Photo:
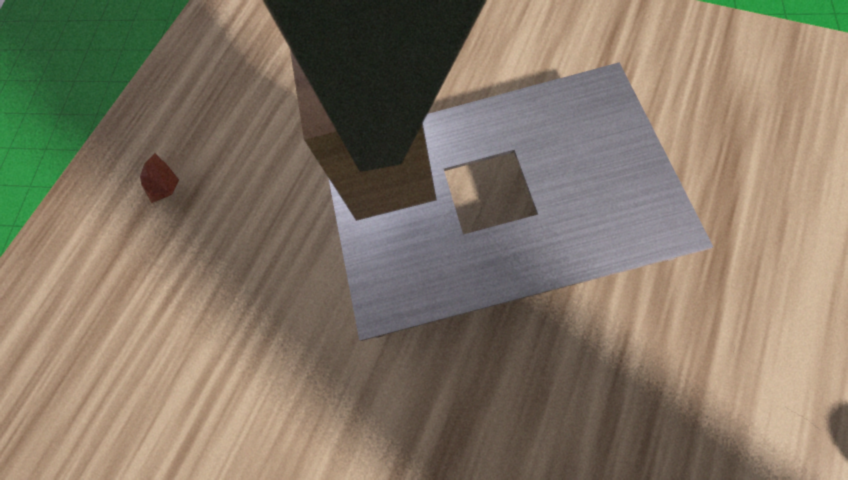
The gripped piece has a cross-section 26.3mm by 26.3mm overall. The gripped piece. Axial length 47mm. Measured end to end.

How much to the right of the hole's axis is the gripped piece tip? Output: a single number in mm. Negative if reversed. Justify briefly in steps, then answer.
Tip at (388, 174), hole at (489, 190)
Gap along the axis ≈ 19.2 mm
Pushed straight in, it lands at (397, 199)
Its miss has a component of 92.3 px to the left
Scale that way ≈ 2.77 px/mm
Offset = 92.3 / 2.77 = 33.3 mm
So: -33.3
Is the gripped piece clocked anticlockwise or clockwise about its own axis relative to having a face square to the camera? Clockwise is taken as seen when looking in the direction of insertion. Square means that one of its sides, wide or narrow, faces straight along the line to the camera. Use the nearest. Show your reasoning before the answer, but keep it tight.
Across its tip, its midline runs from (349, 184) to (427, 164)
Square to the camera, that would run from (350, 188) to (426, 160)
So it's rolled about 7° clockwise
So: clockwise
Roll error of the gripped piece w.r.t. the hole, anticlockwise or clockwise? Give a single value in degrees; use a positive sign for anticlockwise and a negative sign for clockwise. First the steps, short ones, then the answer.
Across its tip, its midline runs from (349, 184) to (427, 164)
Matched to the hole, that would run from (349, 185) to (427, 164)
So it's rolled about 1° clockwise
So: -1
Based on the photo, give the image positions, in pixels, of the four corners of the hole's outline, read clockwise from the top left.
(443, 168), (514, 149), (538, 214), (463, 234)
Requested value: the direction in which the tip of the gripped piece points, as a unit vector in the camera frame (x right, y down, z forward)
[0.10, 0.34, 0.94]
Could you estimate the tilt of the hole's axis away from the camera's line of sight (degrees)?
26 degrees
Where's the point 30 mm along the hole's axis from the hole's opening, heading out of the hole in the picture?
(492, 146)
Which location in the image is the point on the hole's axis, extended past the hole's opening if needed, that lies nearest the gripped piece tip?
(491, 164)
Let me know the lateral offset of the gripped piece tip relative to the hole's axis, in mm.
33.4 mm
